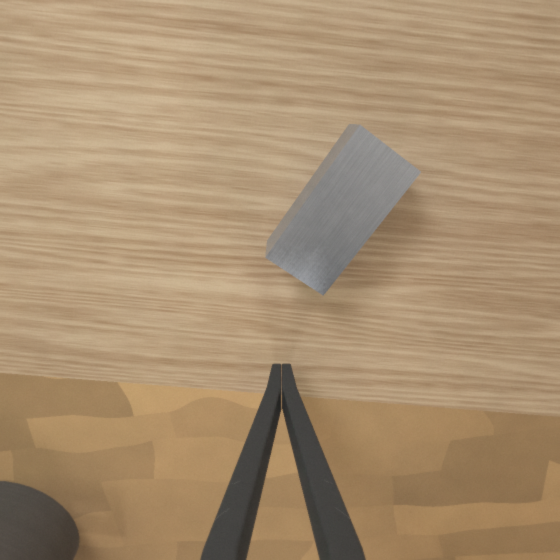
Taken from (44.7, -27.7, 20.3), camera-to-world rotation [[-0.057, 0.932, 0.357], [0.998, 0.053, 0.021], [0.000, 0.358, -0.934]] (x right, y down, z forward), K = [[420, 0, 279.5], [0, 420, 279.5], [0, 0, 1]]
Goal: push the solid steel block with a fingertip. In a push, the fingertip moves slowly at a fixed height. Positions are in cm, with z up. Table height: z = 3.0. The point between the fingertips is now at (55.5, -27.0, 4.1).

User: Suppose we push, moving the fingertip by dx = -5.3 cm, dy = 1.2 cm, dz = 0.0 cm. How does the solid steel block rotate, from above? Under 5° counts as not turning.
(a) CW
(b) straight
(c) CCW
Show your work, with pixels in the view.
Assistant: The push goes from (281, 375) to (318, 265).
In the view, it goes mostly up.
The center of mass is at (336, 209).
The push's line passes through the center of mass.
Pushing up, through the center of mass, slides it with almost no turn.
Answer: b
